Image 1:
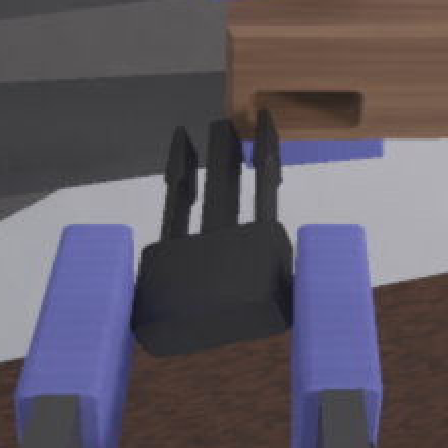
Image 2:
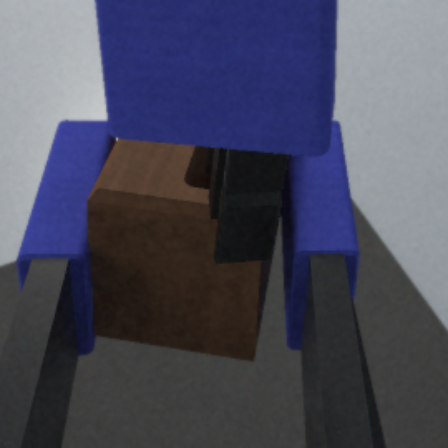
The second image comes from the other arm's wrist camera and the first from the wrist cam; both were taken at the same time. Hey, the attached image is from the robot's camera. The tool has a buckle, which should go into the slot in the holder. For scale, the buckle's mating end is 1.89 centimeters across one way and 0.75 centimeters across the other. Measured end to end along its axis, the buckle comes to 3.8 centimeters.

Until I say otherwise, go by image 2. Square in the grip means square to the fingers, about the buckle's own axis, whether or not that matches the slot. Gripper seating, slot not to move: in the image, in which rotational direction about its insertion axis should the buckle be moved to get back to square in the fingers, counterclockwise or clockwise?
Clockwise
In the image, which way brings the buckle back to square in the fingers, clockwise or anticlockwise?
clockwise
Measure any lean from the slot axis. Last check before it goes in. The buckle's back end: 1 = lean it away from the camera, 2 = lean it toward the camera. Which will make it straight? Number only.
1
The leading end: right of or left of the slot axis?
right
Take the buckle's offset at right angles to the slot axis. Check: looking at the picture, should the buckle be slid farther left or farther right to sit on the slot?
Farther left
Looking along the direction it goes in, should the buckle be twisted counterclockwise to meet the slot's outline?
No.
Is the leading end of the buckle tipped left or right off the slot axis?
left
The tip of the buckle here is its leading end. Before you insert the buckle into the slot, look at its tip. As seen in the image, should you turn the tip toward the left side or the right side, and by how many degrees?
The right side, 4 degrees
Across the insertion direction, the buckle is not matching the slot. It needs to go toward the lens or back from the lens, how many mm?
Back from the lens, 14.4 mm.
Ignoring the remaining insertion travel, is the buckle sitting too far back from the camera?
No.
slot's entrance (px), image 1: (305, 110)
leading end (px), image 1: (226, 132)
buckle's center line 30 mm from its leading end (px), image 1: (215, 281)
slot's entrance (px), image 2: (225, 142)
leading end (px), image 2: (235, 209)
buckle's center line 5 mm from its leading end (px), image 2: (239, 182)
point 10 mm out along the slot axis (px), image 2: (228, 89)
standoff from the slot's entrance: 0.7 mm
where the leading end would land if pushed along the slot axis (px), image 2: (235, 213)
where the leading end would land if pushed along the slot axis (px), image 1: (227, 129)
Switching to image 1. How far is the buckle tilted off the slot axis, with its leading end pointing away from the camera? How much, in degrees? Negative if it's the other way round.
-4
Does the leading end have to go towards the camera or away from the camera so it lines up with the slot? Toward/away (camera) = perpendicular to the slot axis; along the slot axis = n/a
towards
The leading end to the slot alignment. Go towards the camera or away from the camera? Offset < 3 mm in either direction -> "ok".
towards
